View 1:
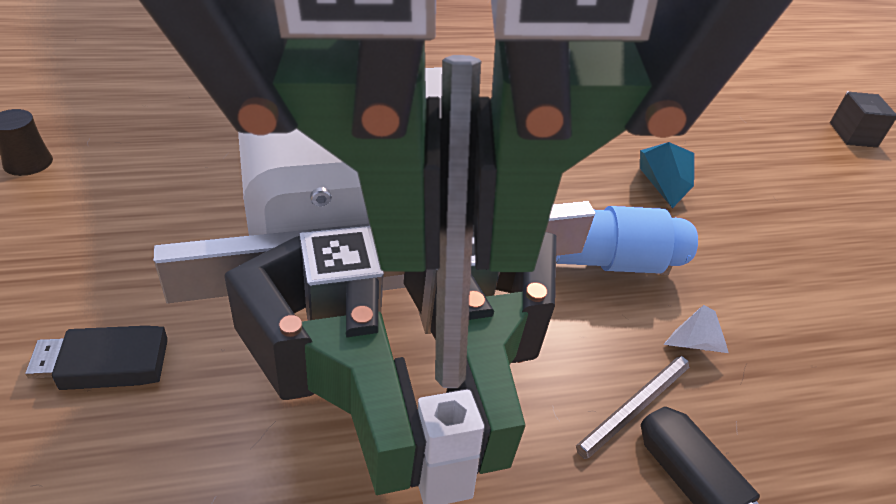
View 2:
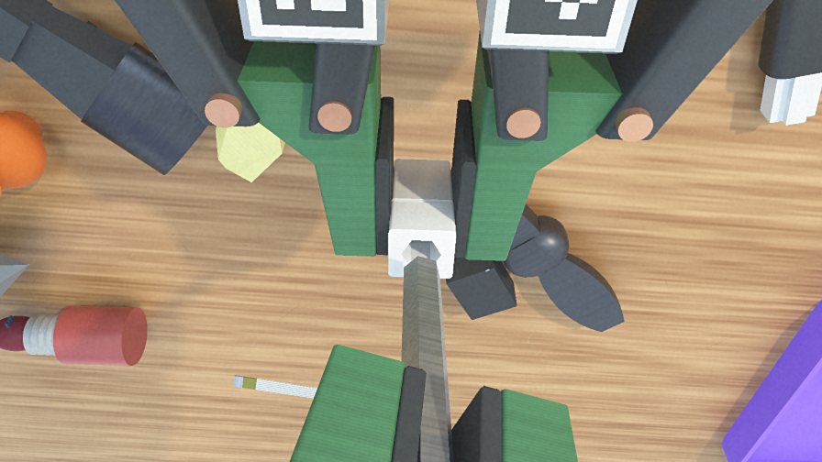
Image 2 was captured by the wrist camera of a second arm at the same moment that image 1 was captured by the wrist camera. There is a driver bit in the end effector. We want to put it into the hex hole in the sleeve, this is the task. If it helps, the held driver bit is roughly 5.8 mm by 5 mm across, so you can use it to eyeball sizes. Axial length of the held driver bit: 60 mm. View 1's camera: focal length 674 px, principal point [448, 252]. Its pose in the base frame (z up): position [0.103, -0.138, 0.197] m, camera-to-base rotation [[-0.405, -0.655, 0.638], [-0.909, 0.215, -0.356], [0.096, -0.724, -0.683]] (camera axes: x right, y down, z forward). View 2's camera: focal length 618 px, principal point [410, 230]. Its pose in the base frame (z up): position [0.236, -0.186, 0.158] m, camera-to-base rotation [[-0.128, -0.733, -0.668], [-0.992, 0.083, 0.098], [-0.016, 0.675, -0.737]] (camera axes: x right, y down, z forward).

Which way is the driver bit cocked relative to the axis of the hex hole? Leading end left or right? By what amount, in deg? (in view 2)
1° left
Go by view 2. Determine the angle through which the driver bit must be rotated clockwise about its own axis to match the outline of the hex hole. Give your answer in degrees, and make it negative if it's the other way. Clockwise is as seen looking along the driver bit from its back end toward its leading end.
-15
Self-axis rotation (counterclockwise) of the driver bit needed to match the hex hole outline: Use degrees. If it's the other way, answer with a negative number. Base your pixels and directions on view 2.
15
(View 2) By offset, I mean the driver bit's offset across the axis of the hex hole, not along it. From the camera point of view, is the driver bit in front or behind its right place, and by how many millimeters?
In front, 2.1 mm
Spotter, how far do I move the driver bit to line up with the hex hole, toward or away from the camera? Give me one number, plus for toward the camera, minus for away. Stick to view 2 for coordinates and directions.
-2.1 mm
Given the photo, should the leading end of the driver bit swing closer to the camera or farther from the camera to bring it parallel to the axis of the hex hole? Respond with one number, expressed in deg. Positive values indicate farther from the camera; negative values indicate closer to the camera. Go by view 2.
-9
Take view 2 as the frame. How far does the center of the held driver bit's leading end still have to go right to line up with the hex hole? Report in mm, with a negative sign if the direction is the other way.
-0.1
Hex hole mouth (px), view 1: [450, 412]
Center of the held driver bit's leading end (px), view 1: [450, 380]
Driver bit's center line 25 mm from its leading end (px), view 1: [454, 265]
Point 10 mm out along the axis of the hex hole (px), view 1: [454, 377]
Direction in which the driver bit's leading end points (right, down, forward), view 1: [-0.03, 0.88, 0.47]
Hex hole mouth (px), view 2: [421, 254]
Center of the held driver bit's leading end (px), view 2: [421, 270]
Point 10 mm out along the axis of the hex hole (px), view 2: [421, 295]
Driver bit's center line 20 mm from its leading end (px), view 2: [424, 352]
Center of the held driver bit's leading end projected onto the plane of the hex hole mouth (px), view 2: [421, 244]
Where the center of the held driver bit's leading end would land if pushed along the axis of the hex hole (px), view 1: [447, 404]
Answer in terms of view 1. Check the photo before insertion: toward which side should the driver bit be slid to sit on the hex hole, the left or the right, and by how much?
The right, 0.7 mm
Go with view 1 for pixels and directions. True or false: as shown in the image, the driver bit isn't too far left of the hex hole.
False
